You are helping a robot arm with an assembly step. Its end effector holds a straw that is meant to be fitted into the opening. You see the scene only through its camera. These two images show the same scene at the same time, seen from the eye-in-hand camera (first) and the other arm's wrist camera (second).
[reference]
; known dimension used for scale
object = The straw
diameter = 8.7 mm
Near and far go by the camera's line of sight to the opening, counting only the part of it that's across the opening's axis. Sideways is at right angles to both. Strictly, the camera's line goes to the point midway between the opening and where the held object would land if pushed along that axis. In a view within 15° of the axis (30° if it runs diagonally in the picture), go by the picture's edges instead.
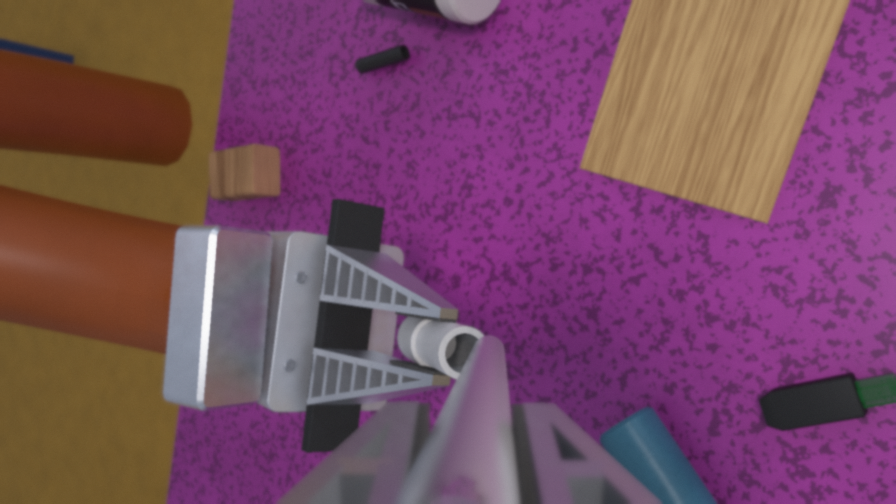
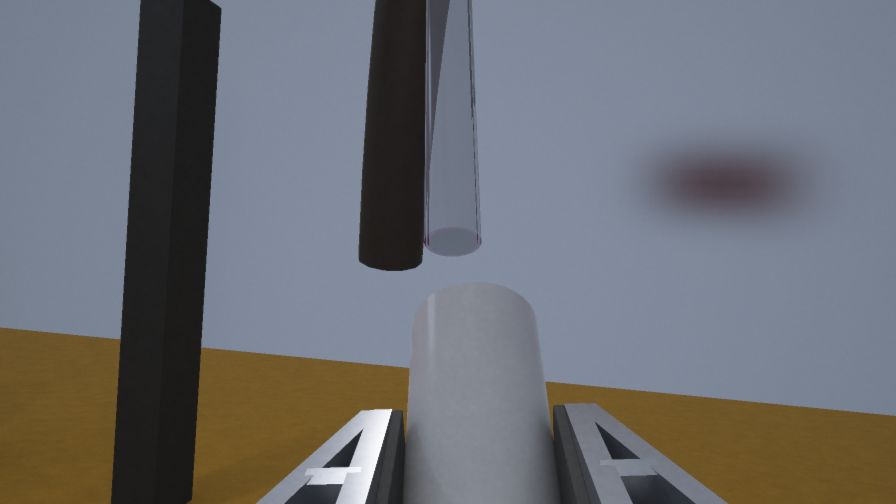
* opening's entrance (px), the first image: [464, 353]
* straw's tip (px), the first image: [488, 351]
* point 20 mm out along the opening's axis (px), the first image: [485, 361]
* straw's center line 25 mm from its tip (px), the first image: [487, 359]
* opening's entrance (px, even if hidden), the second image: [474, 328]
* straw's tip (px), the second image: [452, 242]
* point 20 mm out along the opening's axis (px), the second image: [470, 232]
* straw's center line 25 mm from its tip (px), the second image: [450, 115]
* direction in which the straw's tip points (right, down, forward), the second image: [0.01, 0.86, -0.51]
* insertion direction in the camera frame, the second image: [0.00, 0.64, -0.77]
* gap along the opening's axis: 18.9 mm
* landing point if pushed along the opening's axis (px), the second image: [453, 333]
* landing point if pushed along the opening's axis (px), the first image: [468, 344]
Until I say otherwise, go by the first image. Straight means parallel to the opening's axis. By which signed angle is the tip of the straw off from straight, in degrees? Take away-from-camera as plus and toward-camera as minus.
+19°
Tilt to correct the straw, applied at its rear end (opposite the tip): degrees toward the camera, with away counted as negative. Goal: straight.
-19°
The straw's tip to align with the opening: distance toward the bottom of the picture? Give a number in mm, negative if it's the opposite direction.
2.9
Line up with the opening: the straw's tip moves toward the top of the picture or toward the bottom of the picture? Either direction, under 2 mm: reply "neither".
down
